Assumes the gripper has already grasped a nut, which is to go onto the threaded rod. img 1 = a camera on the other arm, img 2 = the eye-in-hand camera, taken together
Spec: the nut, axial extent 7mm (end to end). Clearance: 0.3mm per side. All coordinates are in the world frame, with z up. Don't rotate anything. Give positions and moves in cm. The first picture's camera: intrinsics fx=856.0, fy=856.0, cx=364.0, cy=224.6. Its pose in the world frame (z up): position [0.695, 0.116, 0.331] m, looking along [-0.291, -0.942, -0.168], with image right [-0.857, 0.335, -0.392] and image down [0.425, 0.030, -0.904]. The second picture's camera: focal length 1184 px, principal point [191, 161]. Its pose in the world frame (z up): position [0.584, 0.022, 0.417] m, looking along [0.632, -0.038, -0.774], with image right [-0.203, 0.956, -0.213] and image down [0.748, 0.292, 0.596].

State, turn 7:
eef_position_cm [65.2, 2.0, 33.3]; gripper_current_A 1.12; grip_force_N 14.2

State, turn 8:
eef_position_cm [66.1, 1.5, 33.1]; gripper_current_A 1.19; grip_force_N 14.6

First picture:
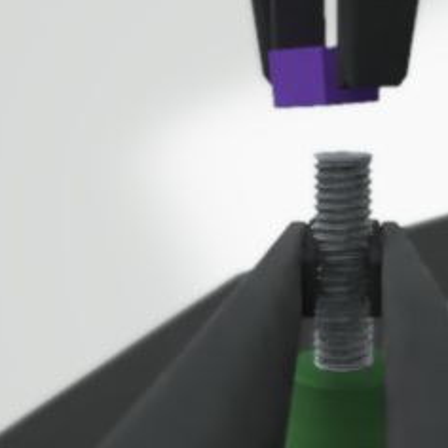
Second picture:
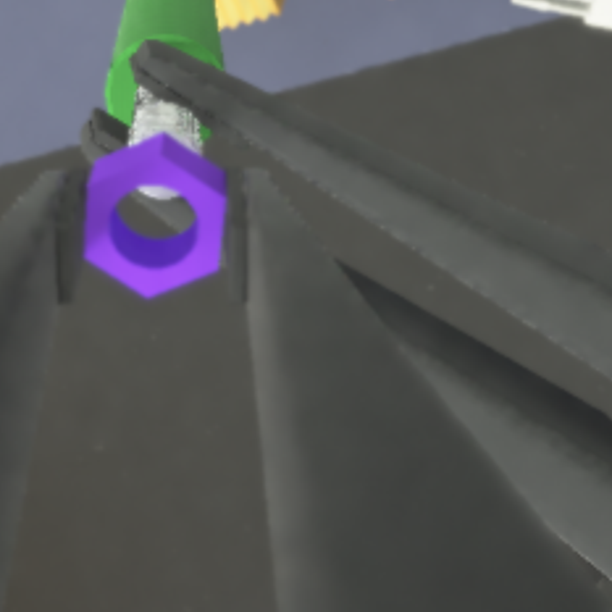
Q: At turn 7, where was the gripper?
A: [65.2, 2.0, 33.3]

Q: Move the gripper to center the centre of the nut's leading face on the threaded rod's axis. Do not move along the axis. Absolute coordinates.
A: [65.9, 1.5, 33.0]

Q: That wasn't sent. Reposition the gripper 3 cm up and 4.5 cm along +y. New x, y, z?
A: [66.1, 6.0, 36.1]
